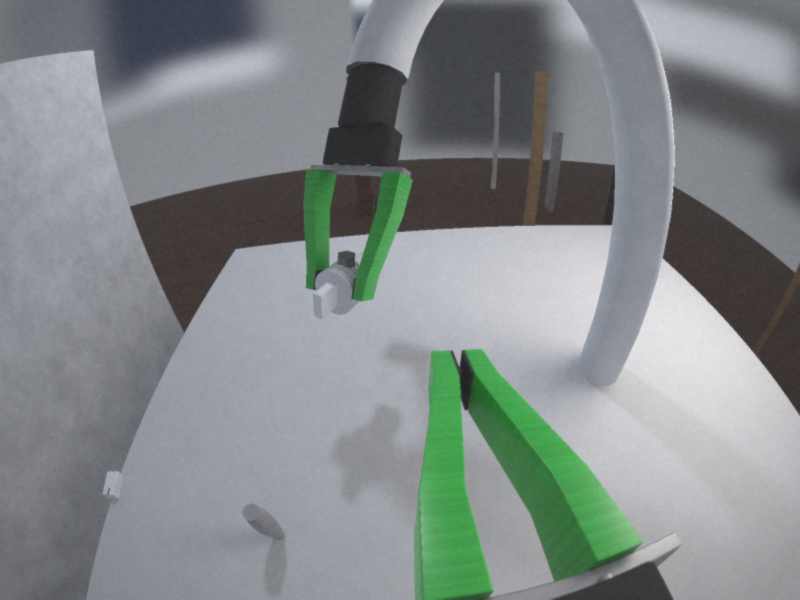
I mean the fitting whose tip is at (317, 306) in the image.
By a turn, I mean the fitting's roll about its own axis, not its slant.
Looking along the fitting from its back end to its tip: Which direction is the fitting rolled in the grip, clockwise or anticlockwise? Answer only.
anticlockwise

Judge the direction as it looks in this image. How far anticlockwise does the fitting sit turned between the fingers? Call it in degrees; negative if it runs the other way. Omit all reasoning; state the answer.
-7

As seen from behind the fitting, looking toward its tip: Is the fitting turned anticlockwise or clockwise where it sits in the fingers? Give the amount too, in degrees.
anticlockwise, 7°
